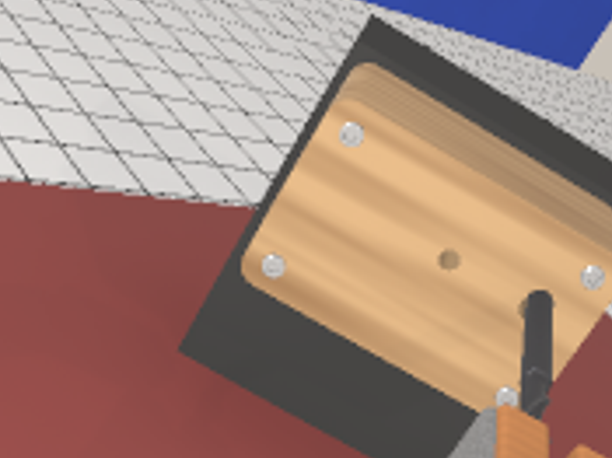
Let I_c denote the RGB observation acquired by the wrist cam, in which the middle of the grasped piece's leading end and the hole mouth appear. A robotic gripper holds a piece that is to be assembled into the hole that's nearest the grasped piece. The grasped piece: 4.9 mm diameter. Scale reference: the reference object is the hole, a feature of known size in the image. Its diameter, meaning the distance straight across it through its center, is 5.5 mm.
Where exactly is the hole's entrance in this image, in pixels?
(534, 309)

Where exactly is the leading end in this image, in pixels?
(539, 301)

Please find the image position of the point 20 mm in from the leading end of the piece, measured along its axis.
(537, 348)

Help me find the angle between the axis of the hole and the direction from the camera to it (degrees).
24

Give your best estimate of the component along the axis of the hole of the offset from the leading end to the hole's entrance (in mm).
0.2

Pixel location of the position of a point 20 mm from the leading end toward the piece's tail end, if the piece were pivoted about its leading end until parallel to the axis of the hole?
(541, 350)

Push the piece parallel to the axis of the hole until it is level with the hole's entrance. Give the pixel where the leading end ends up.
(539, 300)

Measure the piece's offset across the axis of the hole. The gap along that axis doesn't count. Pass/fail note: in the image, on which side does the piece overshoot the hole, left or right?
Right

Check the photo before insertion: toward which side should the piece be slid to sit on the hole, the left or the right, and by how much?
The left, 1.0 mm

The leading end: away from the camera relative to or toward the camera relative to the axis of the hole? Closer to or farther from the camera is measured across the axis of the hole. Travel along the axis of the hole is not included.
Toward

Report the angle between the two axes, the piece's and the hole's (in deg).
2
